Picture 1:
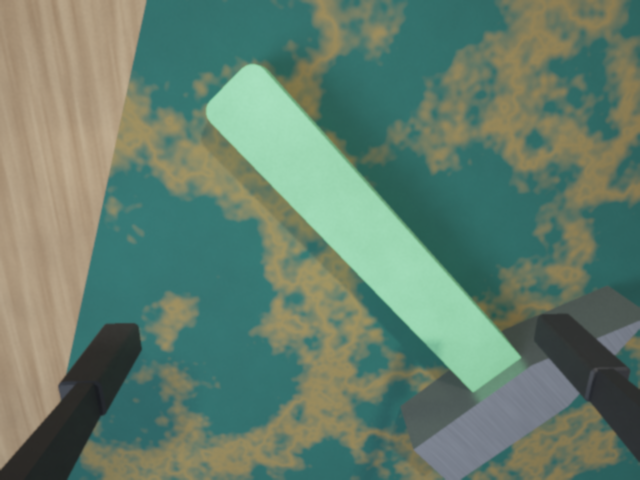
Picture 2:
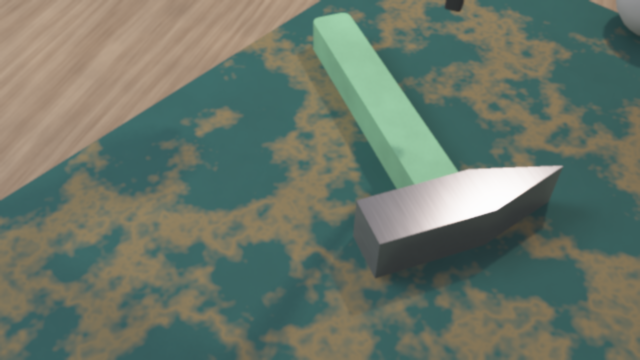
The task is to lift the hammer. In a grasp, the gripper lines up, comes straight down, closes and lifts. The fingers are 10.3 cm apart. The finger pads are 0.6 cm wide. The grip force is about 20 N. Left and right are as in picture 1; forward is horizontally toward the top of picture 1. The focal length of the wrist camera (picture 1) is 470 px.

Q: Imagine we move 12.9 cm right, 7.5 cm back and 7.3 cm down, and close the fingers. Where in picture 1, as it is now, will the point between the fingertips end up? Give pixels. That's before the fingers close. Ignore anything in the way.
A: (598, 384)

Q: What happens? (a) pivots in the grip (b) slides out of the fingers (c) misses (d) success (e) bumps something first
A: e
